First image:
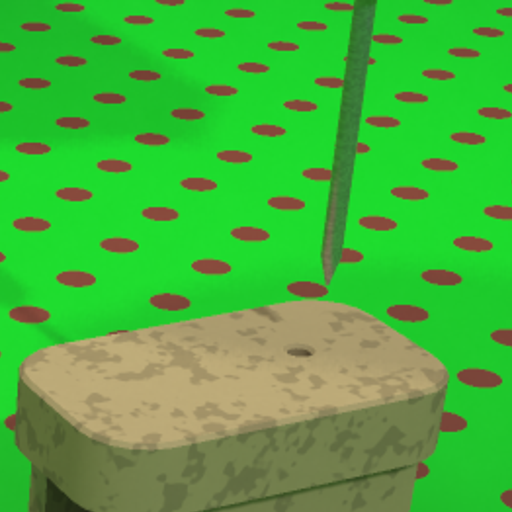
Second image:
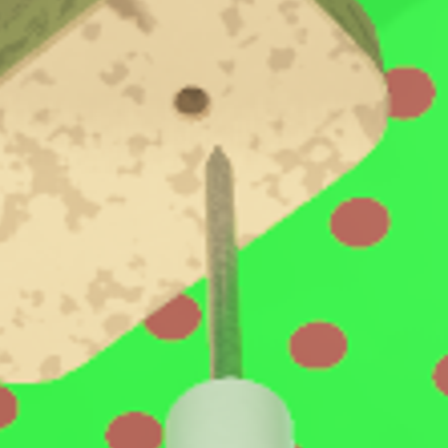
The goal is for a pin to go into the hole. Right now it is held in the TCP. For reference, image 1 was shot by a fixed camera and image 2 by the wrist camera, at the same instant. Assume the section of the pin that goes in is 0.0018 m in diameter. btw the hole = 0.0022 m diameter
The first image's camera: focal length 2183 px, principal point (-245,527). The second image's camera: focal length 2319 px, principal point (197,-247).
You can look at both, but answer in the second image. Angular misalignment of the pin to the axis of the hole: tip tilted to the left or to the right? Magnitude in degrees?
0°
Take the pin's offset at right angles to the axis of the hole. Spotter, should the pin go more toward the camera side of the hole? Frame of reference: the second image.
No
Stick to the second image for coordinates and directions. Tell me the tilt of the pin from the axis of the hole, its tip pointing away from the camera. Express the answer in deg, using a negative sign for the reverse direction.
1
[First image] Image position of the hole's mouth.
(299,350)
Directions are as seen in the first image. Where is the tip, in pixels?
(327,284)
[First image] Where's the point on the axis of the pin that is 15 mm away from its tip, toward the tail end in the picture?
(349,121)
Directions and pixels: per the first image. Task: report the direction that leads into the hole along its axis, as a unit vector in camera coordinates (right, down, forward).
[0.00, 0.86, 0.51]
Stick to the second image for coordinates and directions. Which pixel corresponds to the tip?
(217,146)
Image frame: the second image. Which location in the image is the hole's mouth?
(191,103)
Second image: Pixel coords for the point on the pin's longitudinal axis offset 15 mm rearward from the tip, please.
(223,287)
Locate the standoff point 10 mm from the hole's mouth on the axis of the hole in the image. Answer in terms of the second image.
(194,191)
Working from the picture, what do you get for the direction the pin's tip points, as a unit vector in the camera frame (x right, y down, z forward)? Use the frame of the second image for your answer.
[-0.01, -0.38, 0.93]
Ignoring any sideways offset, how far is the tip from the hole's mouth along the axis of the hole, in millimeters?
6.3 mm
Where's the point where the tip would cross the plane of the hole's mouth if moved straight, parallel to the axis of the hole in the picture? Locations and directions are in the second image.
(214,93)
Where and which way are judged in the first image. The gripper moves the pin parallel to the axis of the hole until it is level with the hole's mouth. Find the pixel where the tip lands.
(318,348)
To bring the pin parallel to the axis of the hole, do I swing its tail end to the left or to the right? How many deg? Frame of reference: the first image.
0°
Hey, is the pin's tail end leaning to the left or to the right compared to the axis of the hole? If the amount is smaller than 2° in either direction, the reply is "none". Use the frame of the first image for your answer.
none
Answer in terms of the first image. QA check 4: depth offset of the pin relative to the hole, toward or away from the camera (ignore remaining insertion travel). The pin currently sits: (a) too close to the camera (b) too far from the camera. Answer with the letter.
b
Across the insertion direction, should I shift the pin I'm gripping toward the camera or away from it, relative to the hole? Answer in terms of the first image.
I should shift it toward the camera.
